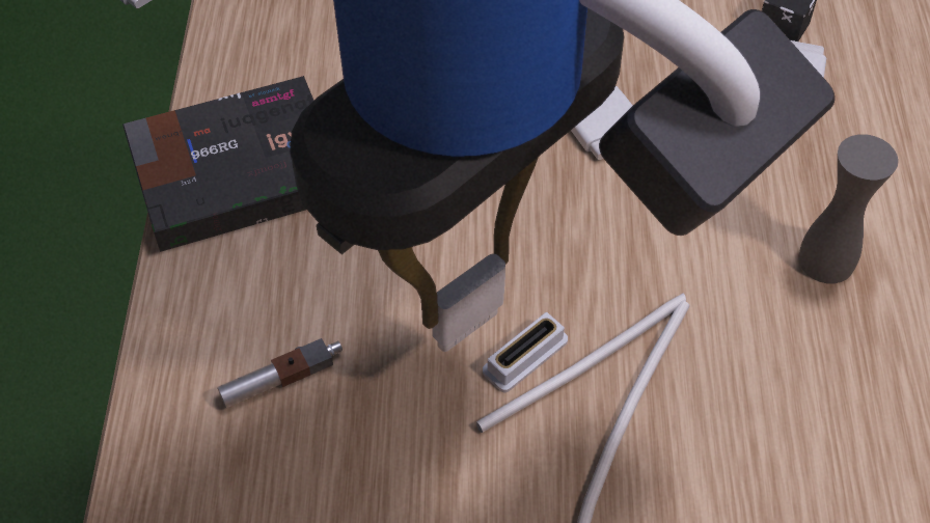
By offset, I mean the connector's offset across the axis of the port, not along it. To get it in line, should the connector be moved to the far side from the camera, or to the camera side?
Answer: To the far side from the camera, 12.1 mm.
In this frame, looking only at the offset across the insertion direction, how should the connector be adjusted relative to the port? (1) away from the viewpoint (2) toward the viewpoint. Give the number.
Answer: 1
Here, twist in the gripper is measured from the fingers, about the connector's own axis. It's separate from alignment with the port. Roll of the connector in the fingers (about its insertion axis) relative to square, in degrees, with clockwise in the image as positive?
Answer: 4.4°
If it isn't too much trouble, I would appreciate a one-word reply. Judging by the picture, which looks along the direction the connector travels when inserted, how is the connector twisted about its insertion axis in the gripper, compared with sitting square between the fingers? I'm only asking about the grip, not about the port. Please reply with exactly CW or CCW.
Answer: CW
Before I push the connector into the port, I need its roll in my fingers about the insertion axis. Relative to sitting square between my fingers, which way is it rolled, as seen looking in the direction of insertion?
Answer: Clockwise
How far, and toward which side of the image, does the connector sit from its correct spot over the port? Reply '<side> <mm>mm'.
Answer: left 23.3mm
